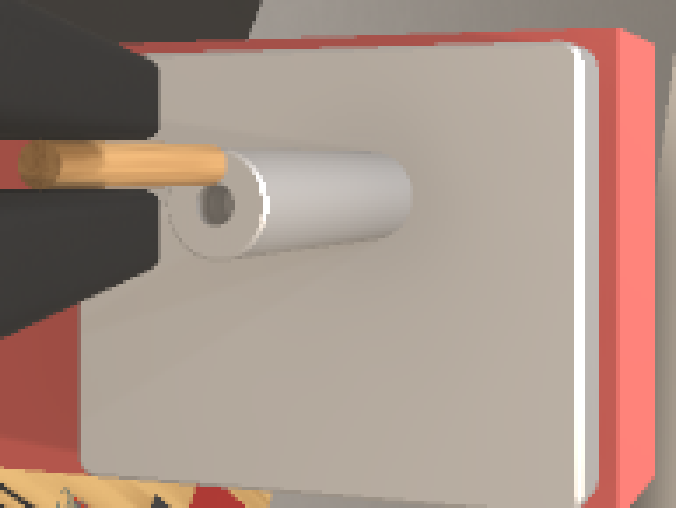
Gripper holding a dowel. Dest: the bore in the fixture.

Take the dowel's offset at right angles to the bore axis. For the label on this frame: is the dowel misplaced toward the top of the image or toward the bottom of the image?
Top
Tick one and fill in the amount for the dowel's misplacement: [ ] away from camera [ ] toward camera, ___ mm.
Toward camera, 8.3 mm
